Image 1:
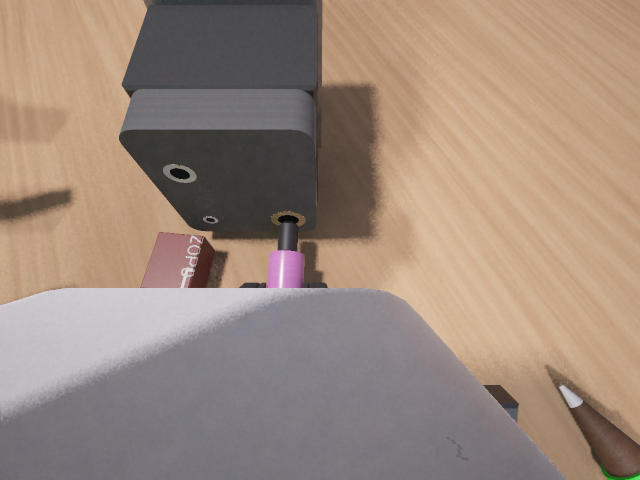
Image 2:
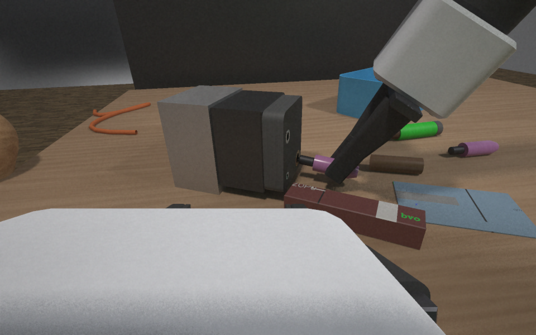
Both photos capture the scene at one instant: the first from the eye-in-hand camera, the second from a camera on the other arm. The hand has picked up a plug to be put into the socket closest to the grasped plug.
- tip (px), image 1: (289, 223)
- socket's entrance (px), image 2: (297, 157)
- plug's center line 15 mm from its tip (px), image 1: (287, 257)
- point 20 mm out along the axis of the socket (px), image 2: (320, 160)
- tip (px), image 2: (299, 159)
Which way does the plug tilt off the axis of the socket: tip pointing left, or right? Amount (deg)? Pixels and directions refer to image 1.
right, 1 deg
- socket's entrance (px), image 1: (288, 219)
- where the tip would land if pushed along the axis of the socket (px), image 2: (297, 158)
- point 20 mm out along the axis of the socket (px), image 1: (286, 264)
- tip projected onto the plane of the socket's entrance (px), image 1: (289, 221)
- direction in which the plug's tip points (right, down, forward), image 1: [0.02, -0.95, 0.32]
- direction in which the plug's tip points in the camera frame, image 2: [-0.93, -0.23, 0.28]
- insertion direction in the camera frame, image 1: [0.00, -0.91, 0.41]
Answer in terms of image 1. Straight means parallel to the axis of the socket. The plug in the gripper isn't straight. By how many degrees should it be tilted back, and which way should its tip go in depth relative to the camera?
5°, tip away from the camera
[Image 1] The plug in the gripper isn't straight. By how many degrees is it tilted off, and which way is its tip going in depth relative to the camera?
5°, tip toward the camera
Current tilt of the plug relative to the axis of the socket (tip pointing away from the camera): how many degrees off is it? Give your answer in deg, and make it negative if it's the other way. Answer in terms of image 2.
-1
